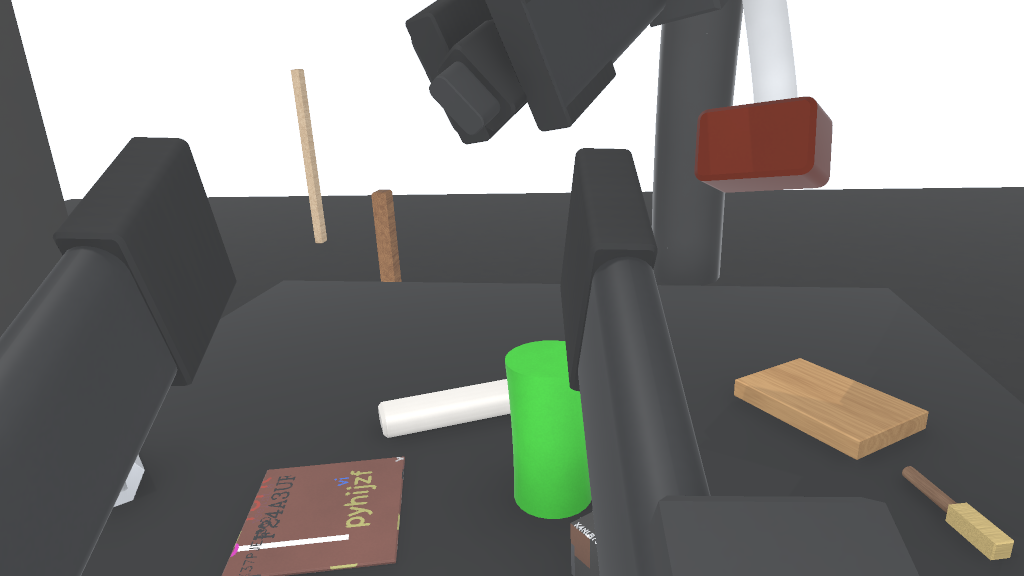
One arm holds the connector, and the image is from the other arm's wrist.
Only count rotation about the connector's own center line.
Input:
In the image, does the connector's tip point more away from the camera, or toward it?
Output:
toward
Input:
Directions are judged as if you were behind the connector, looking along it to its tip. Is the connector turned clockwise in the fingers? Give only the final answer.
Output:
yes
